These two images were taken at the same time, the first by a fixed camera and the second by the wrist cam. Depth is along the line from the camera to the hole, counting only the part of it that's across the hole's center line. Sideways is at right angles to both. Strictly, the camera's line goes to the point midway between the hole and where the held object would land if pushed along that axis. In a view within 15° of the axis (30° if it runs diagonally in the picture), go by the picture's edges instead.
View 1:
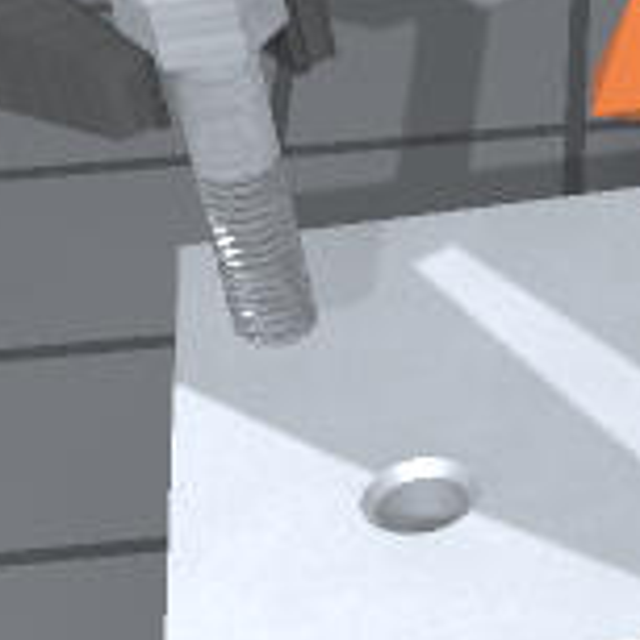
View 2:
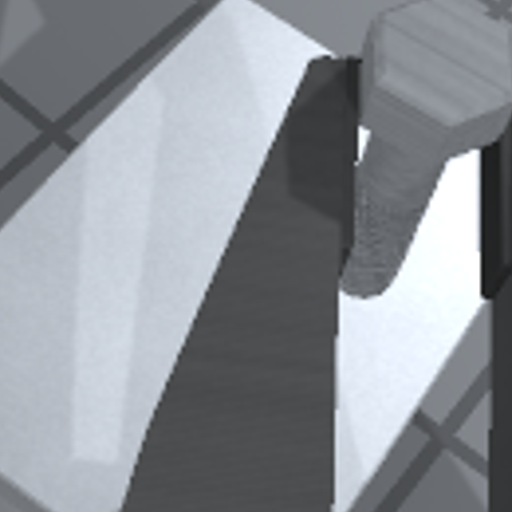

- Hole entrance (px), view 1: (420, 496)
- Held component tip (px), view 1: (277, 325)
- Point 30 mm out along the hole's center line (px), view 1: (357, 246)
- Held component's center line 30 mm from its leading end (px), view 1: (210, 52)
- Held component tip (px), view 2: (360, 267)
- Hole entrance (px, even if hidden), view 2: (302, 229)
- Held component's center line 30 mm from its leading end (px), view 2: (422, 113)
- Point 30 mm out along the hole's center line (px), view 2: (356, 85)
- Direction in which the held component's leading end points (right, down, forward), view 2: [-0.25, 0.55, 0.80]
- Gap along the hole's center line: 15.6 mm
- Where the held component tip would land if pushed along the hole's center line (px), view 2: (331, 330)
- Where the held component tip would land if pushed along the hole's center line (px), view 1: (311, 450)

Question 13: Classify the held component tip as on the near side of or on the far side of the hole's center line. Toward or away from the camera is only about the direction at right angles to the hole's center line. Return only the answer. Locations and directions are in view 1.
Far side

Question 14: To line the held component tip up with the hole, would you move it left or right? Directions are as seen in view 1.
Right

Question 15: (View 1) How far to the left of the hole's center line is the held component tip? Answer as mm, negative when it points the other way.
8.7

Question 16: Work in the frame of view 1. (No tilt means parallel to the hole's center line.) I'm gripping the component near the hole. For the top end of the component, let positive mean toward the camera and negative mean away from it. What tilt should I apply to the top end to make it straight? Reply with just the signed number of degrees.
2.1

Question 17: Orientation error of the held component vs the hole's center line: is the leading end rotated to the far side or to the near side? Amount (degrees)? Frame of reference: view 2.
Far side, 2.0°

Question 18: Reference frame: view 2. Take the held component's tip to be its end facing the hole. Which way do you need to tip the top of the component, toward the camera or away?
away

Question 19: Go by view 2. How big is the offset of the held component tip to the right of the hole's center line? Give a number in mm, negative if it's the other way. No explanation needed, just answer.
7.8

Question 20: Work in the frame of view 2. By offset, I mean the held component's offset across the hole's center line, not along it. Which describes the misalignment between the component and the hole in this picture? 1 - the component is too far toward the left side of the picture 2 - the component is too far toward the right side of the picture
2
